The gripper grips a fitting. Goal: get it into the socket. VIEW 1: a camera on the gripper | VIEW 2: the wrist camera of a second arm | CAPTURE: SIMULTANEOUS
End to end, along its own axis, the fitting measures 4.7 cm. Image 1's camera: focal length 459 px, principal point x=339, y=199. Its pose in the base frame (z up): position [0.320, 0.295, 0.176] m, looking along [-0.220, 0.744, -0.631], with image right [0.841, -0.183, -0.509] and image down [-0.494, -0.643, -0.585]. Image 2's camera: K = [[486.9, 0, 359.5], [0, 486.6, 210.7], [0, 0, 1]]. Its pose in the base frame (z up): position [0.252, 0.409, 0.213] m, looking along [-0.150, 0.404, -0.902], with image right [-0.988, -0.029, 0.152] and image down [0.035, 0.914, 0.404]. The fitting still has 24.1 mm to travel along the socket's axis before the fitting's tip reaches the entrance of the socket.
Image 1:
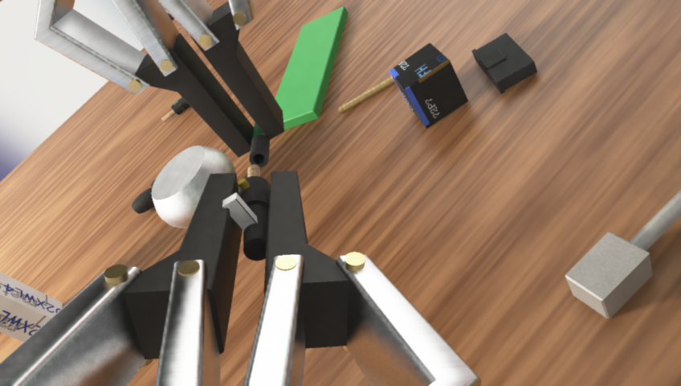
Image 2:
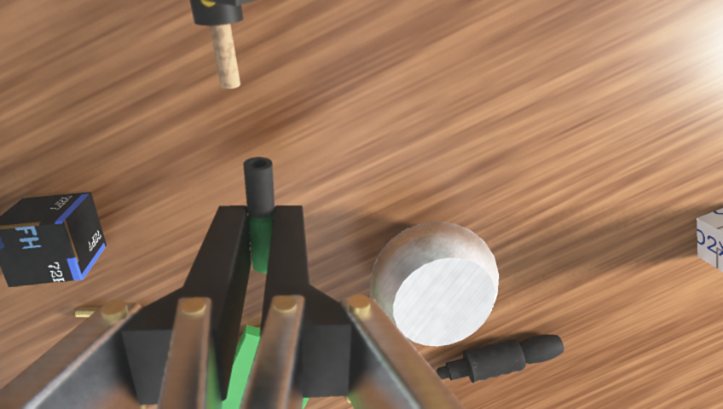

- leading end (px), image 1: x=254, y=169
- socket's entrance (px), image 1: x=258, y=159
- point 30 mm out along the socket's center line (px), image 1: x=254, y=198
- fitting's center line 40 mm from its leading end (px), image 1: x=257, y=234
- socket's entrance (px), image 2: x=257, y=163
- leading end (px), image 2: x=230, y=85
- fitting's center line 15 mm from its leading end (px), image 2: x=218, y=17
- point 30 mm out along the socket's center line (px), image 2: x=250, y=52
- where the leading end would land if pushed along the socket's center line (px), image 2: x=239, y=176
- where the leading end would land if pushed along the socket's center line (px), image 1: x=257, y=141

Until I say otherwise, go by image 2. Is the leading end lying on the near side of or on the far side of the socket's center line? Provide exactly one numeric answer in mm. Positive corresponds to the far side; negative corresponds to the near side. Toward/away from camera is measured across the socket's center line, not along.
-6.3

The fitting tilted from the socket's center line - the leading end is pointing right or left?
right

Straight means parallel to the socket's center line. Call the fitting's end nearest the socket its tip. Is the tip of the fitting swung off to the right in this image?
Yes.

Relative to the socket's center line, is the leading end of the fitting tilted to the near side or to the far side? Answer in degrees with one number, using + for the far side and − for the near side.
-2

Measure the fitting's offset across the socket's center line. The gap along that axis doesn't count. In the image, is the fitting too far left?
Yes

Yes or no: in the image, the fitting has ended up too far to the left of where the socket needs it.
Yes
